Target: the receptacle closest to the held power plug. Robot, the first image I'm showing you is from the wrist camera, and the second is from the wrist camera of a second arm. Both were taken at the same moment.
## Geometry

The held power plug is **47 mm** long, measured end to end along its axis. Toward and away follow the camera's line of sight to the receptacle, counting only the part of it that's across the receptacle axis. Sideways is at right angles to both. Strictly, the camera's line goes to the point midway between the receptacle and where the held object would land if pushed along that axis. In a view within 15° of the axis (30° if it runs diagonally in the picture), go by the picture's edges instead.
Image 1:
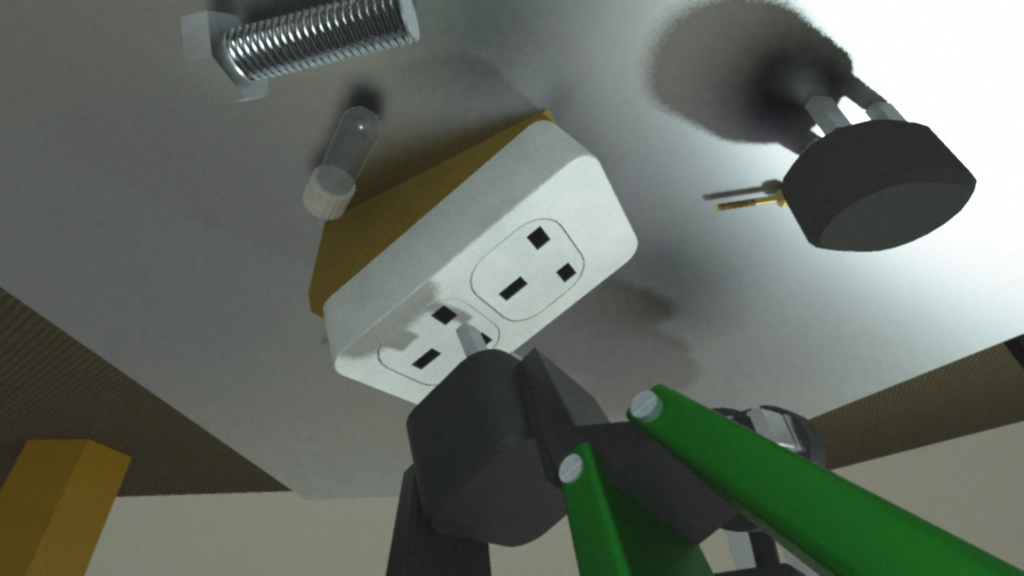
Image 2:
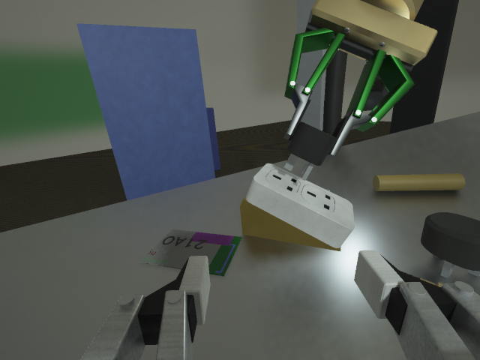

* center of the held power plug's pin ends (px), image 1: (470, 364)
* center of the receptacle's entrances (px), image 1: (442, 345)
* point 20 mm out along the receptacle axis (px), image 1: (462, 392)
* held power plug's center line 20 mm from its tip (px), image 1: (489, 411)
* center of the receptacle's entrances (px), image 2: (283, 180)
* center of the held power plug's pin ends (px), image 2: (294, 172)
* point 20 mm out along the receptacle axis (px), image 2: (291, 164)
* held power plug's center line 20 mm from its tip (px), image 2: (303, 154)
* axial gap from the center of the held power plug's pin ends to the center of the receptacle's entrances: 13.3 mm
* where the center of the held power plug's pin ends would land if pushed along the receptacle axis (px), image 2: (288, 182)
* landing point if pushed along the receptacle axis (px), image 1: (456, 334)
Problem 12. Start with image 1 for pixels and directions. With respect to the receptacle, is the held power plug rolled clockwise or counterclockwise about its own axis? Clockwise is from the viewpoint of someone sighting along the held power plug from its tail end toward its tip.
counterclockwise
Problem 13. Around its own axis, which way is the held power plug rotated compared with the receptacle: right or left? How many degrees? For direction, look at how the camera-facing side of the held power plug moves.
6.0° left
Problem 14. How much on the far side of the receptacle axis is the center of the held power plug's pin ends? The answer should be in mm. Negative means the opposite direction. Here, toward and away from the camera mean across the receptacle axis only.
-2.3
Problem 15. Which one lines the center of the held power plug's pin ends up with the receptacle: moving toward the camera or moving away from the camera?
away
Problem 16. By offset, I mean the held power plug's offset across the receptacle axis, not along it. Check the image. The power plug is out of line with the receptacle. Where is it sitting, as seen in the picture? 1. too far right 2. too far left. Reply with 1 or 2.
1
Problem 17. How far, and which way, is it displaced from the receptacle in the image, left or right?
5.7 mm right
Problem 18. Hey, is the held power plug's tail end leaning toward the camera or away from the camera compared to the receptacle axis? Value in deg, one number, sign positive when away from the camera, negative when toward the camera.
-10.0
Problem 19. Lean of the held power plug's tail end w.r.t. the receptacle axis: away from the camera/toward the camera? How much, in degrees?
10.0° toward
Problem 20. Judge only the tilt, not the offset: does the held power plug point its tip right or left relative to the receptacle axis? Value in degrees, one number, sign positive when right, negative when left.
2.2
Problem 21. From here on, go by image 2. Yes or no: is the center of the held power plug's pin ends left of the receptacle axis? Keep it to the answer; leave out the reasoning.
no
